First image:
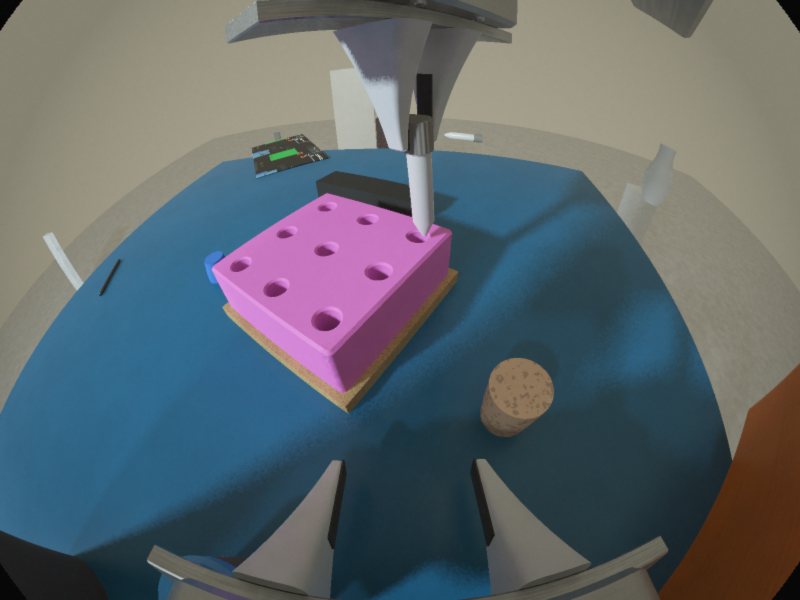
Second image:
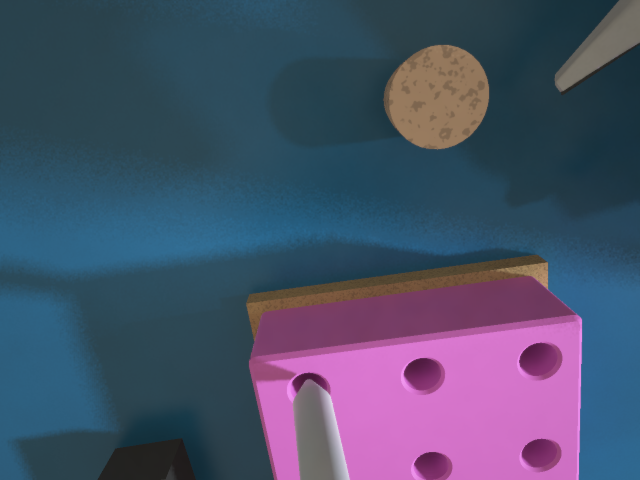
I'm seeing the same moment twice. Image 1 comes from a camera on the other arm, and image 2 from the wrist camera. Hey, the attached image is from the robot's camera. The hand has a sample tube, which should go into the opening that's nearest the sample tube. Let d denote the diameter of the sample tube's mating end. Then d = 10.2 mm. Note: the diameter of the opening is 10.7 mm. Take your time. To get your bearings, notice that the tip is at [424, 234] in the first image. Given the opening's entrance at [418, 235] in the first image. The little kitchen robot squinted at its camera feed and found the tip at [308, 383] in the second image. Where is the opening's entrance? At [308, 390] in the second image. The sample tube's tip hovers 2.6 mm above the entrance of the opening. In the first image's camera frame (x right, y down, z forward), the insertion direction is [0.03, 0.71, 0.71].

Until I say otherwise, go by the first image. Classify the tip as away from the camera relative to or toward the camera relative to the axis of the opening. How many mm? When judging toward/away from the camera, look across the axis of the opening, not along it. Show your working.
The first image: tip at [424, 234], opening at [418, 235]
The second image: tip at [308, 383], opening at [308, 390]
Let g be the gap along the axis, d the offset away from the first image's camera, and s the offset to the right in the first image
s ≈ 3.3 mm
In the first image it looks 0.6 mm out along the axis: 0.84 g + 0.55 d - 0.01 s = 0.6
In the second image it looks 0.0 mm across the axis (right is positive): -0.75 d - 0.66 s = 0.0
Solving: g = 2.7 mm, d = -2.9 mm
Answer: Toward, 2.9 mm
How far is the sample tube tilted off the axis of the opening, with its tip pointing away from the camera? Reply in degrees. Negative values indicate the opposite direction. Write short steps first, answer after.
If it were straight, the sample tube would be seen about 57° from end-on
It's seen about 51° from end-on
Its tail end leans 57 - 51 = 6° toward the camera, so its tip points away from the camera
Answer: 6
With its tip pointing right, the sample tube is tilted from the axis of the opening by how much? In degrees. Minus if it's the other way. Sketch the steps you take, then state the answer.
Tip at [424, 234]
50 mm back along its center line: [417, 138]
If it were straight, that would be at [426, 134]
The difference has a component of 8.8 px left
At about 2.5 px/mm, that's 8.8 / 2.5 = 3.5 mm
Its tail end leans asin(3.5 / 50) = 4° that way, so its tip points right
Answer: 4
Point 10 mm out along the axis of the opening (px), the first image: [418, 218]
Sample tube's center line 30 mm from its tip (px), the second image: [322, 464]
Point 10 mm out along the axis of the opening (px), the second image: [307, 413]
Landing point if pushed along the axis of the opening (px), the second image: [309, 377]
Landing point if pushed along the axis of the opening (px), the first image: [424, 239]
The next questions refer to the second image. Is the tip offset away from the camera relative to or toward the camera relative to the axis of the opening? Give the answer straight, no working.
Toward
